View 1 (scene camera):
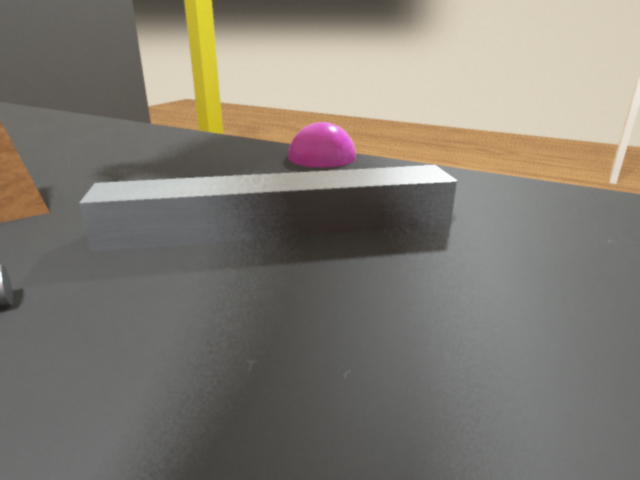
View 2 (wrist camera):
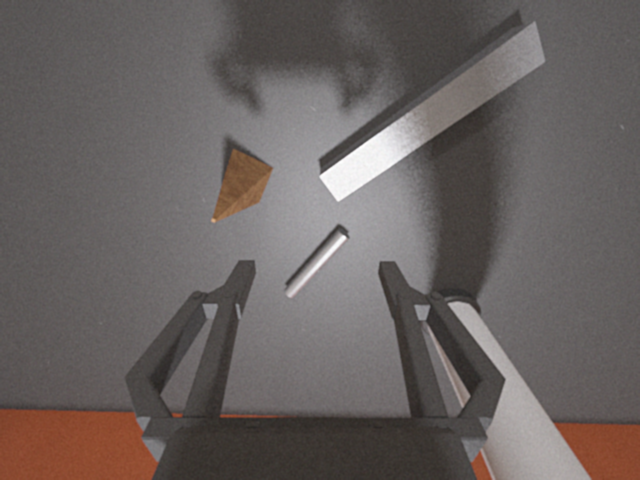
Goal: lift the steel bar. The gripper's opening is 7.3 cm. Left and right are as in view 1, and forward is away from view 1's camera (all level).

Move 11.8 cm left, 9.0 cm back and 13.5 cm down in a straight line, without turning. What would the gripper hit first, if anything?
Nothing
